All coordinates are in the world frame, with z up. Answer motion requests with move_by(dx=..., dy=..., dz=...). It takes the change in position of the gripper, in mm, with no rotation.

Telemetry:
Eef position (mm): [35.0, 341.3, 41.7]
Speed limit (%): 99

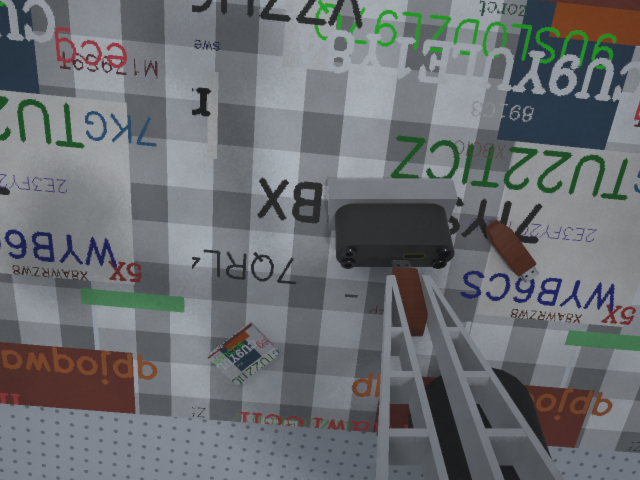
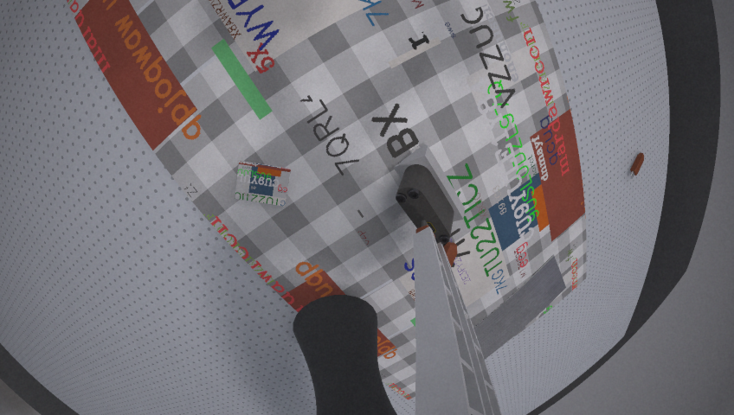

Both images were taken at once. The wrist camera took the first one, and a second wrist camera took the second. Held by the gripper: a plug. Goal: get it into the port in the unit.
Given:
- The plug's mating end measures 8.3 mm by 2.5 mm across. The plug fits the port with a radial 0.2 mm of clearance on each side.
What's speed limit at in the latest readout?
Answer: 99%
